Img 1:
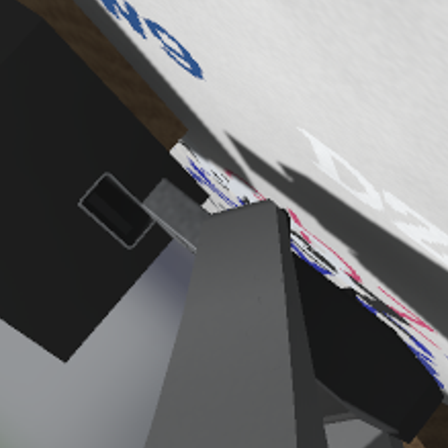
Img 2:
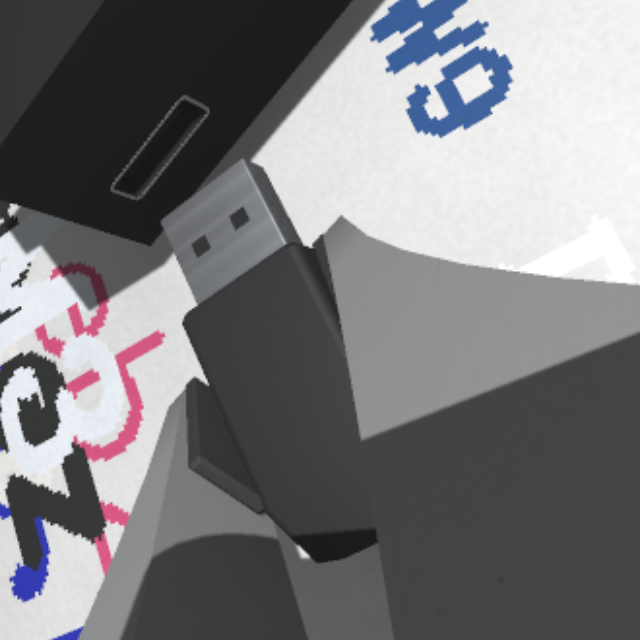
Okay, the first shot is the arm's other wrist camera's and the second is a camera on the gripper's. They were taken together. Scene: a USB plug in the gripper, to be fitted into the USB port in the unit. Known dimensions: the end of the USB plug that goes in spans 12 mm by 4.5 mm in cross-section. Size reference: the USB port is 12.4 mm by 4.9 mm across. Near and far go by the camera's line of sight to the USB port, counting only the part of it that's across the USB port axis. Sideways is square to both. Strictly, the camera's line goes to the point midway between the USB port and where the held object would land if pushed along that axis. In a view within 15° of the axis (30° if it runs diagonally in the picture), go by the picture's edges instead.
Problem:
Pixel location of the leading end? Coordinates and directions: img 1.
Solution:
x=167, y=207

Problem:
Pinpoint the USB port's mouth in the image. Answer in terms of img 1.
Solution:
x=118, y=211

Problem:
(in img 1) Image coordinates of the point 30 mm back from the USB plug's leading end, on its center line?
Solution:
x=351, y=355

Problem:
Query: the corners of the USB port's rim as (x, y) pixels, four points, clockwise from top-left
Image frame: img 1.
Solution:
x=106, y=173, x=154, y=219, x=130, y=247, x=79, y=203

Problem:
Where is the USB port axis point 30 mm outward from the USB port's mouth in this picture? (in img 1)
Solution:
x=265, y=338

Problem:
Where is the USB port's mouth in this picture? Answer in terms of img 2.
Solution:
x=160, y=149

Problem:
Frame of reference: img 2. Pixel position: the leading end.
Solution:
x=210, y=193

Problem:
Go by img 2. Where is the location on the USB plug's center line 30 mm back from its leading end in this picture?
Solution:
x=331, y=442

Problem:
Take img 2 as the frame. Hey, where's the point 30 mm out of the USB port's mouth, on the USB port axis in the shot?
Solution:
x=334, y=343

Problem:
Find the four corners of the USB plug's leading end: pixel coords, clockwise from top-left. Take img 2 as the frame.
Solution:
x=158, y=220, x=242, y=156, x=263, y=166, x=181, y=228

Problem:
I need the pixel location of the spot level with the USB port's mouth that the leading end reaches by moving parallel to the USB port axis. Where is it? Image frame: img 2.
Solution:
x=181, y=162

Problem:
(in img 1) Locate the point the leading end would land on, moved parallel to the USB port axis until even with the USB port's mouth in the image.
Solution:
x=142, y=187

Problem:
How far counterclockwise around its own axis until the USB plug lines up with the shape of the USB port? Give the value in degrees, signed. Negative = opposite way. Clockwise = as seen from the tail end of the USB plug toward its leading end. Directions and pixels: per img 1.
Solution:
0

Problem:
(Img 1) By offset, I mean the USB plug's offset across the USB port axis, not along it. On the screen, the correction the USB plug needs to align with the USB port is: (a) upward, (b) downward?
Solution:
(b) downward

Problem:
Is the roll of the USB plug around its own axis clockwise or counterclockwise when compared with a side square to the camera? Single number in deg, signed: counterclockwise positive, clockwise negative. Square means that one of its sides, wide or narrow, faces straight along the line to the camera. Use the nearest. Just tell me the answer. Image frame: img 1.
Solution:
-4

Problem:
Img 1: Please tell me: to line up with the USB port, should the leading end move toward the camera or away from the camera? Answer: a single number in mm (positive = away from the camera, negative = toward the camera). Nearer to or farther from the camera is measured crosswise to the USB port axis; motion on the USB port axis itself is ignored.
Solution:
0

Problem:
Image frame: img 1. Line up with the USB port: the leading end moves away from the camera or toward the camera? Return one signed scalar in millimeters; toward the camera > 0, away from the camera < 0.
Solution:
0

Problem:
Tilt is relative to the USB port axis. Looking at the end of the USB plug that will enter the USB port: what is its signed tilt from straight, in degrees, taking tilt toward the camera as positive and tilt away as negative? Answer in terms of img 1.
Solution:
15°

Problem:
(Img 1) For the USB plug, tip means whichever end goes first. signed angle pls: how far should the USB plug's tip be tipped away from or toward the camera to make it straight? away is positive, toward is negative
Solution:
+15°

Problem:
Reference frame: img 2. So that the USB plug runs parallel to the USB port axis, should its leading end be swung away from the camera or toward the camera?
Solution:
Away

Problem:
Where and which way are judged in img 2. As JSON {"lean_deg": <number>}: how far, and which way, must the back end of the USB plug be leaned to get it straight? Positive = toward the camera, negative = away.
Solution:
{"lean_deg": 5}
